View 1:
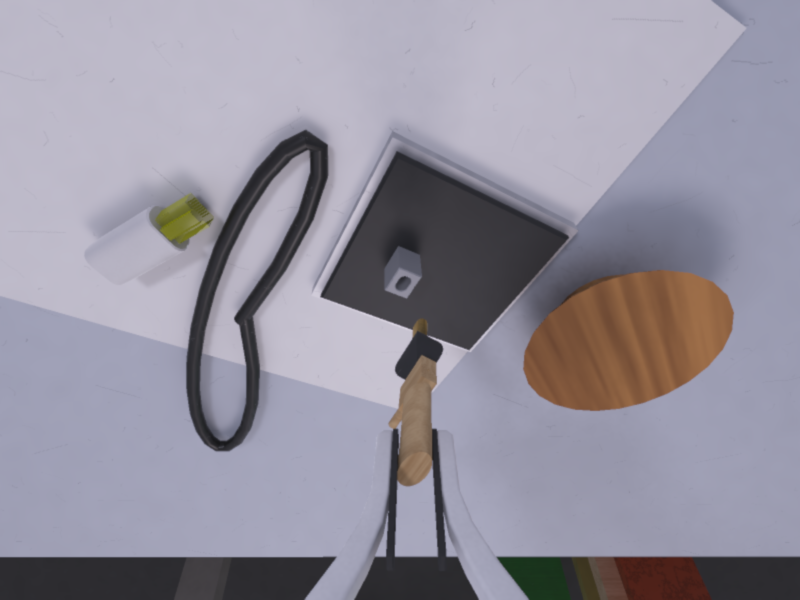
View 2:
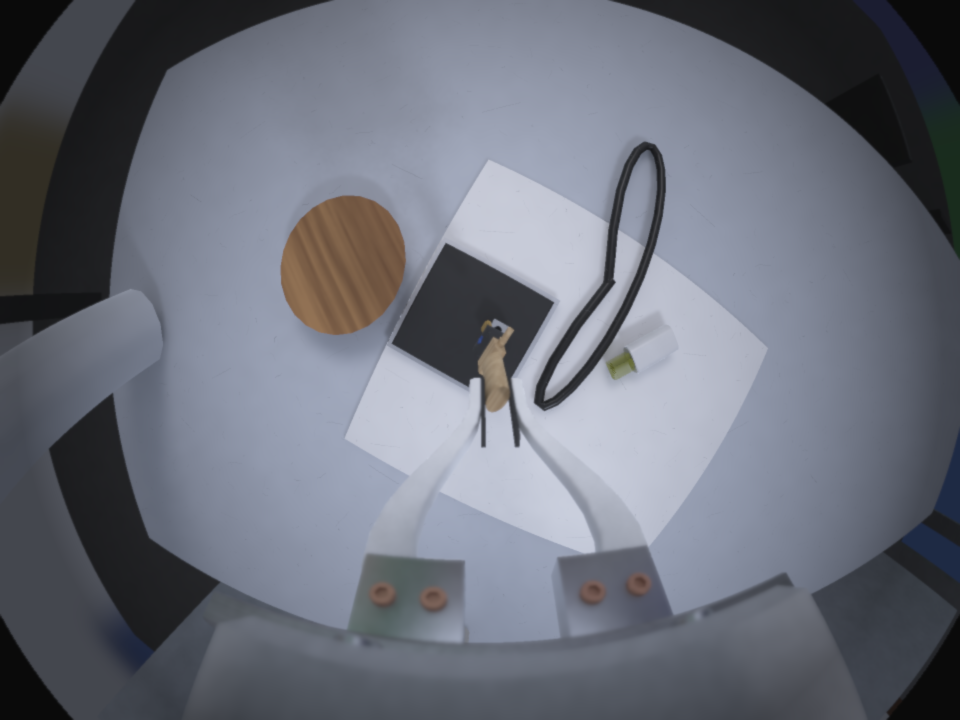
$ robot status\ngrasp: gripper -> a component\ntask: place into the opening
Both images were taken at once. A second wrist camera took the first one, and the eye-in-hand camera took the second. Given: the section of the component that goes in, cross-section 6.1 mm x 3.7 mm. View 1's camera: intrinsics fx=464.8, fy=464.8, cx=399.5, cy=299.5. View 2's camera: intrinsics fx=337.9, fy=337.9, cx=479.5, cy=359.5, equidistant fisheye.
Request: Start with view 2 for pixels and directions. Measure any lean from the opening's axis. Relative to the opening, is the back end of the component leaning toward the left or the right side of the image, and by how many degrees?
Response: Toward the right side, 4 degrees
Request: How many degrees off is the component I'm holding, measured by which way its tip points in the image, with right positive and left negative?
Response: -4°
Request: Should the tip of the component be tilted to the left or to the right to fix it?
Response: The tip should be tilted to the right.
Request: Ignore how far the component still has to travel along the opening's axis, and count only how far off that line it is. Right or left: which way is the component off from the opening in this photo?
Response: It's off to the left.
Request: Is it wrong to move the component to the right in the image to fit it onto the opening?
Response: No
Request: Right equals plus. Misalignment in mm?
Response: -5.0 mm
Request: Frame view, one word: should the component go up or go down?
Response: down
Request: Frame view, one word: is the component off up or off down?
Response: up
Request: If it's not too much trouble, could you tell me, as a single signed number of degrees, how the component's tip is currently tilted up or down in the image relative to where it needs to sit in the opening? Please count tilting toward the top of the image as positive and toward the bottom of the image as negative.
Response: +18°
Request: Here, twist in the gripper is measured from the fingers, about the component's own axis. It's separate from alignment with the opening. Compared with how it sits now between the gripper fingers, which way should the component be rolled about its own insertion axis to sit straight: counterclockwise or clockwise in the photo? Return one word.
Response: counterclockwise
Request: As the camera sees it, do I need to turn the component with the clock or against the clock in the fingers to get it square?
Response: against
